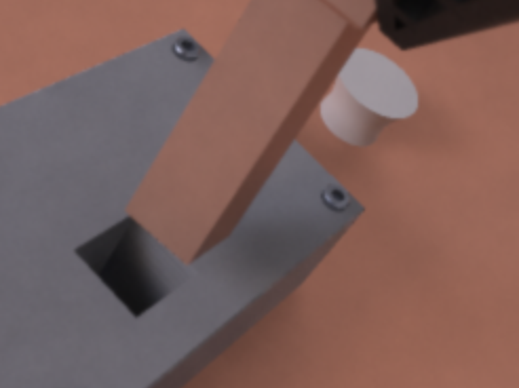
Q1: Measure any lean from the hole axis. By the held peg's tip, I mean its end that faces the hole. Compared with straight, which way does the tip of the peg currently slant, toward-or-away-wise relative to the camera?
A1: Toward the camera
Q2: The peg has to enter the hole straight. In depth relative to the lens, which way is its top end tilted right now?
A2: Away from the lens
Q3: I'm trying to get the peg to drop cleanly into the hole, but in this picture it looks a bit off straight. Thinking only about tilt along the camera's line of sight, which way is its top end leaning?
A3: Away from the camera
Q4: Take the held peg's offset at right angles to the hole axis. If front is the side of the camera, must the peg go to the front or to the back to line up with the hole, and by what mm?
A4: To the front, 2 mm.
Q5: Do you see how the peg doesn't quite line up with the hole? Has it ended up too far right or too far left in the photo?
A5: It's ended up too far right.
